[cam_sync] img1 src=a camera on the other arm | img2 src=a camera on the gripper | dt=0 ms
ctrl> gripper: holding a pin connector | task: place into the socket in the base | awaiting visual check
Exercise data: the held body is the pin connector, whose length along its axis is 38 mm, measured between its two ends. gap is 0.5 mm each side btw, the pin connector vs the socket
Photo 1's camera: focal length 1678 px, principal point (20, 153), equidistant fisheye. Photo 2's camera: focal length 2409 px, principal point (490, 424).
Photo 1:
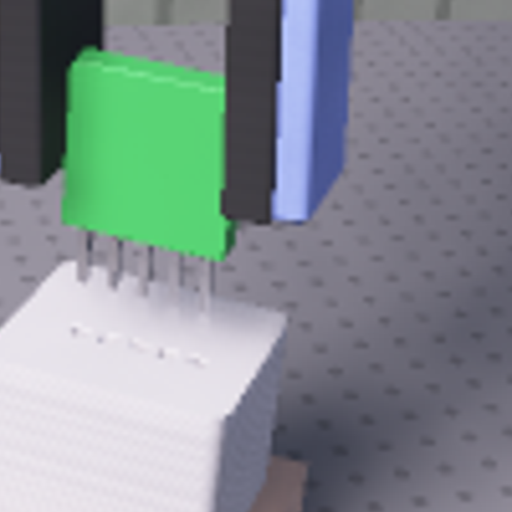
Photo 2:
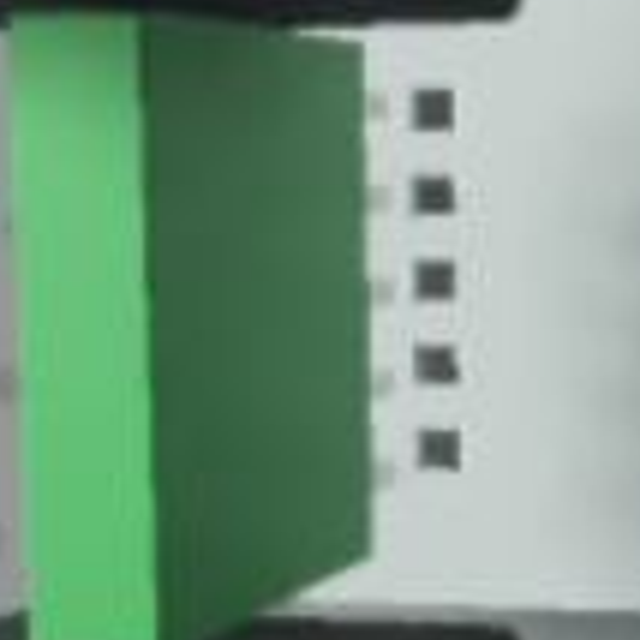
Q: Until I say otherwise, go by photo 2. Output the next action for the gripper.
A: It's lined up and straight, so push it straight in.
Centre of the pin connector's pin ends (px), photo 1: (142, 295)
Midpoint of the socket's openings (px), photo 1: (138, 346)
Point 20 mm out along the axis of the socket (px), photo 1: (148, 235)
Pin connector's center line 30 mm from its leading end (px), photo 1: (157, 119)
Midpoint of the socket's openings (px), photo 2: (436, 281)
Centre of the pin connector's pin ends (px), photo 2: (380, 290)
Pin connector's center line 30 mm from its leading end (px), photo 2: (163, 327)
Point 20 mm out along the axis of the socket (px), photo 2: (322, 301)
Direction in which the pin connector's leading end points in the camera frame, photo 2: [0.27, -0.11, 0.96]
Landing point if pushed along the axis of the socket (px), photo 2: (431, 282)
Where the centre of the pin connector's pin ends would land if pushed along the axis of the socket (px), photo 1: (137, 347)
